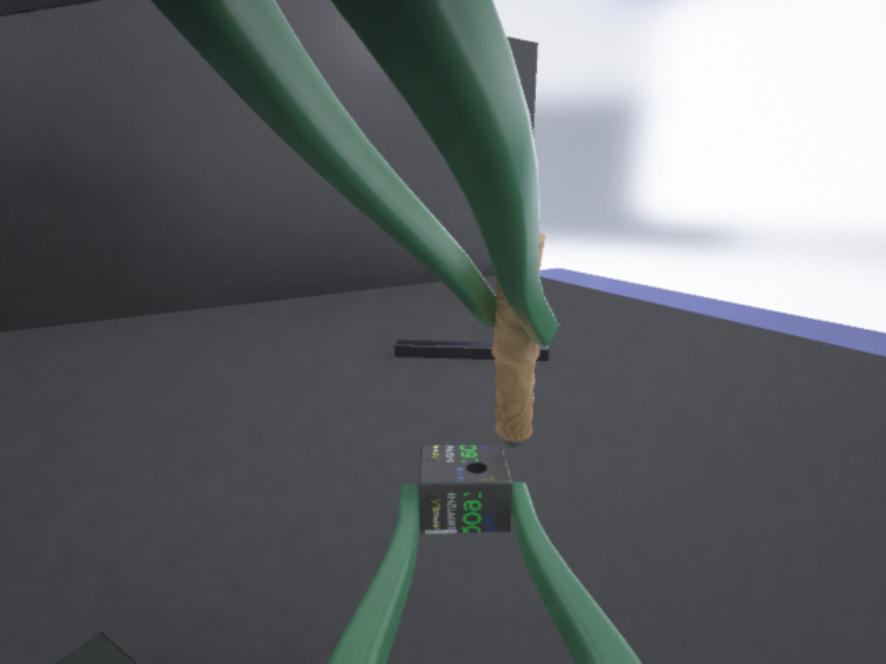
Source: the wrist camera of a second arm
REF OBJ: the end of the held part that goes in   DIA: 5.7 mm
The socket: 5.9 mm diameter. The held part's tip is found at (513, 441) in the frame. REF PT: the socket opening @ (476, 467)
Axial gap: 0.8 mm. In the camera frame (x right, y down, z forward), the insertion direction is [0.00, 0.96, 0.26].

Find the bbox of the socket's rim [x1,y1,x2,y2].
[466, 462, 486, 473]
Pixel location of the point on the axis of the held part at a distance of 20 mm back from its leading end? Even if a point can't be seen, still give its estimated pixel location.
(514, 390)
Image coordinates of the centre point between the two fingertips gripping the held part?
(519, 325)
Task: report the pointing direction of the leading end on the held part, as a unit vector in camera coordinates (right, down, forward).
[0.05, 0.87, 0.50]
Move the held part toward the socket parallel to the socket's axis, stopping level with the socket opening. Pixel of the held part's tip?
(513, 443)
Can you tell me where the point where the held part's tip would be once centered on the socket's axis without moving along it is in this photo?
(476, 464)
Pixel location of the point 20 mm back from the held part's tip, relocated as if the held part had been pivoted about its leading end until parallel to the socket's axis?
(515, 381)
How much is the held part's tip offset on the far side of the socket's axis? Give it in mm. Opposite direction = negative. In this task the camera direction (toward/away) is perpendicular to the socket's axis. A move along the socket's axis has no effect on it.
15
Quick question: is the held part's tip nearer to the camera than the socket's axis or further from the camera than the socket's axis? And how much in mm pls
15 mm further
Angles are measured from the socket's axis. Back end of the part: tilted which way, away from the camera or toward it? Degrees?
Toward the camera, 15°
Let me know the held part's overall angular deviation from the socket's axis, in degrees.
15
